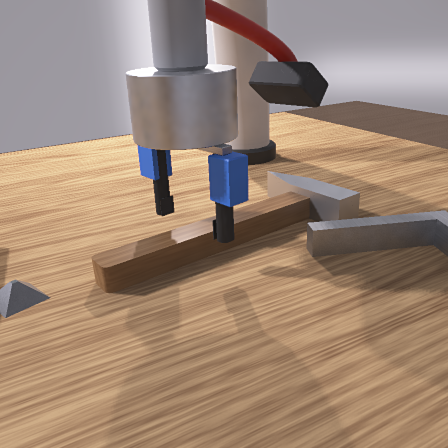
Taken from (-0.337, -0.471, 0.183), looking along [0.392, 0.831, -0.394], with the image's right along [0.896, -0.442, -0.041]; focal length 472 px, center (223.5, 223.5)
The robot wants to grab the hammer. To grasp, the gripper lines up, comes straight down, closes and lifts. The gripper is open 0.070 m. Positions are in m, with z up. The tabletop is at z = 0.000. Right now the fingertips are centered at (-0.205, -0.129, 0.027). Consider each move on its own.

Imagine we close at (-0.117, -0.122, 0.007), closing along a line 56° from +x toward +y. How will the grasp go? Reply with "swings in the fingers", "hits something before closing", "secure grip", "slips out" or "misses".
hits something before closing

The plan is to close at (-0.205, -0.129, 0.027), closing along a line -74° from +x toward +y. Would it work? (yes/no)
no
